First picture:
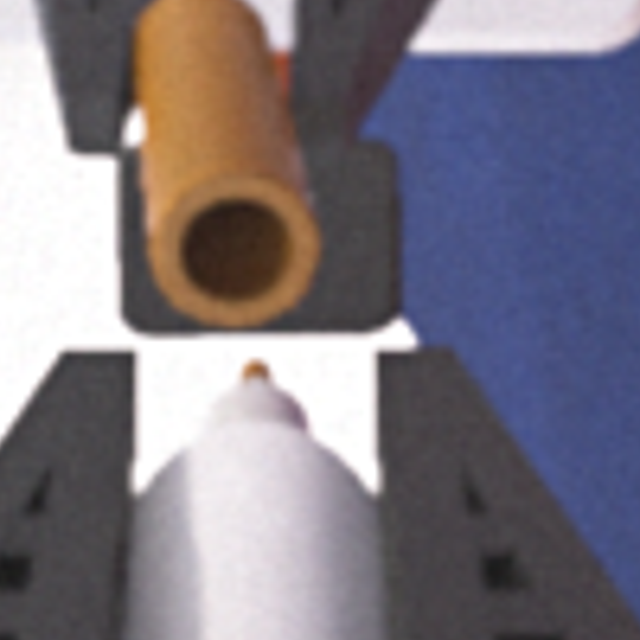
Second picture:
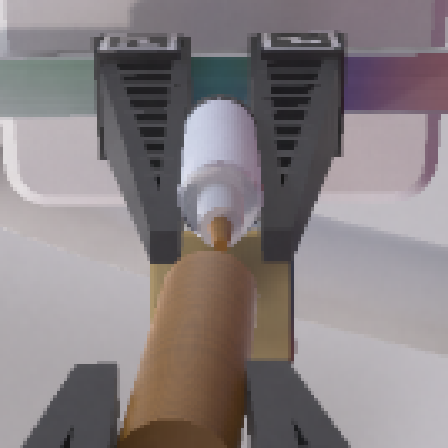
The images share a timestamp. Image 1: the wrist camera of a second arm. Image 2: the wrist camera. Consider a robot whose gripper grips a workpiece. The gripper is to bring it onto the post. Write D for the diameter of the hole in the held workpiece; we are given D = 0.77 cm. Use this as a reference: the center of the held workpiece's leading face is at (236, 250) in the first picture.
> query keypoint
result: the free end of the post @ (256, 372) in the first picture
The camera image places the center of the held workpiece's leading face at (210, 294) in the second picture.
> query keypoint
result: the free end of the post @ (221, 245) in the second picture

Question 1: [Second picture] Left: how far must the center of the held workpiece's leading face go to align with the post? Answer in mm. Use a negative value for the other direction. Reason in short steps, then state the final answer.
Leading end at (210, 294), post at (221, 245)
Gap along the axis ≈ 25.0 mm
Pushed straight on, it lands at (211, 223)
Its miss has a component of 10.0 px left
Scale that way ≈ 7.42 px/mm
Offset = 10.0 / 7.42 = 1.3 mm
Answer: -1.3
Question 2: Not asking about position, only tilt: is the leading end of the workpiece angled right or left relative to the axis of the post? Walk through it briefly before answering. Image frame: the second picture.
Leading end at (210, 294)
30 mm back along its center line: (186, 414)
If it were straight, that would be at (208, 413)
The difference has a component of 22.8 px left
At about 10.4 px/mm, that's 22.8 / 10.4 = 2.2 mm
Its back end leans asin(2.2 / 30) = 4° that way, so its leading end points right
Answer: right
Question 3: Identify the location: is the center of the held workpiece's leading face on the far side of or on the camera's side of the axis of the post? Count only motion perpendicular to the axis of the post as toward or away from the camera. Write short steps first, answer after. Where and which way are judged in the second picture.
Leading end at (210, 294), post at (221, 245)
Gap along the axis ≈ 25.0 mm
Pushed straight on, it lands at (211, 223)
Its miss has a component of 22.3 px towards the camera
Scale that way ≈ 7.02 px/mm
Offset = 22.3 / 7.02 = 3.2 mm
Answer: camera's side
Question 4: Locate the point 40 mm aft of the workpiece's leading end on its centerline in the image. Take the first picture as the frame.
(203, 56)
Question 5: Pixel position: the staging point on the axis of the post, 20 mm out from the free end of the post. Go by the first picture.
(256, 235)
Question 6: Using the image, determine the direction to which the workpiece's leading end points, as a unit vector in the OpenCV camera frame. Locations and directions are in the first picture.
[0.07, 0.42, -0.91]
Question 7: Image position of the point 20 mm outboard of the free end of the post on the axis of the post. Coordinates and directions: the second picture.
(221, 303)
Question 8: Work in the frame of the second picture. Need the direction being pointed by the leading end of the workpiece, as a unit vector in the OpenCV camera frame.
[0.08, -0.44, 0.90]
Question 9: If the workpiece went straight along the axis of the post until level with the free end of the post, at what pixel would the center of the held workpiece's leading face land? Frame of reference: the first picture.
(233, 422)
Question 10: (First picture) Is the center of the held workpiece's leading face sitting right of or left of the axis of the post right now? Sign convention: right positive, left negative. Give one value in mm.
-1.3
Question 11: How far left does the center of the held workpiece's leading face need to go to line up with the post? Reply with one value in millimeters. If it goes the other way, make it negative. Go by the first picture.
-1.3
